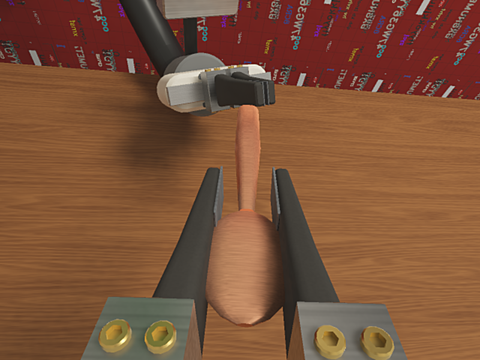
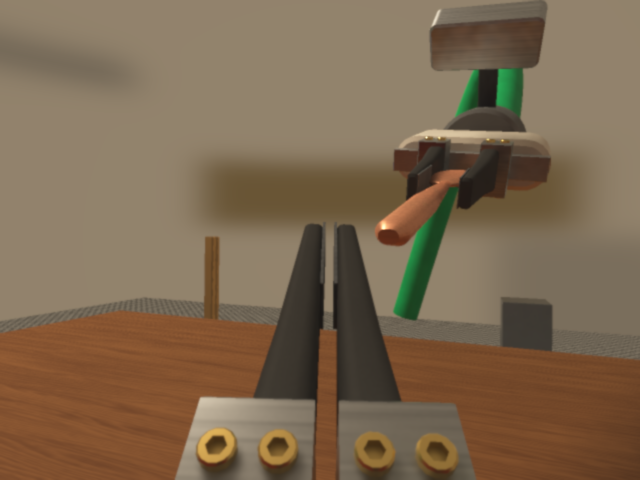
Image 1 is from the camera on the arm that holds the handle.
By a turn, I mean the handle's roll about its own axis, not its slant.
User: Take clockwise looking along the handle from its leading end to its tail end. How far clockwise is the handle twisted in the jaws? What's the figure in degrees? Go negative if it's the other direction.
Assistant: -3
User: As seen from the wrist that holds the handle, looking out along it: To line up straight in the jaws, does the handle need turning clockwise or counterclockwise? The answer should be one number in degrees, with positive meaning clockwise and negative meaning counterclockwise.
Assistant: -3
